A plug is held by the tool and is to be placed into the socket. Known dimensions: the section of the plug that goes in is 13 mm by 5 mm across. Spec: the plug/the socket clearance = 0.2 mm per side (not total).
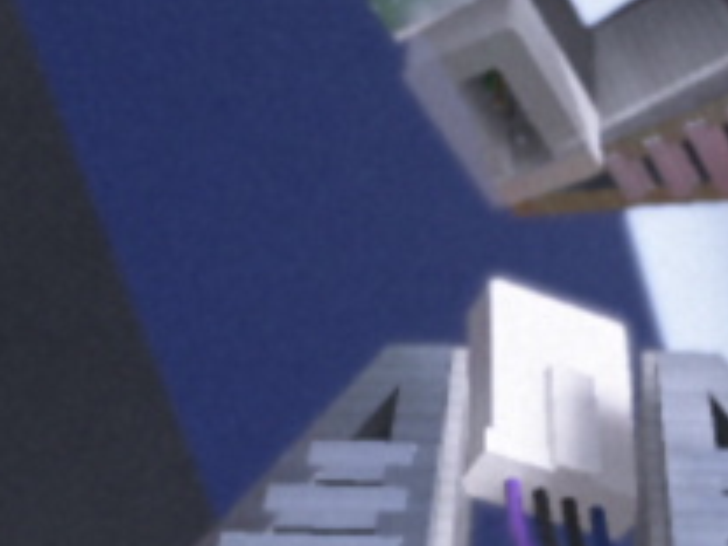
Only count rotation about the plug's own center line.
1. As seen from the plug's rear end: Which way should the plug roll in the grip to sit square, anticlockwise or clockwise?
Anticlockwise
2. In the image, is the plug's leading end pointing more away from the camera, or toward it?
Away
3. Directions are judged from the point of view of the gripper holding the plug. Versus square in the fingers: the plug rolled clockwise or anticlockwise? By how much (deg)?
28° clockwise
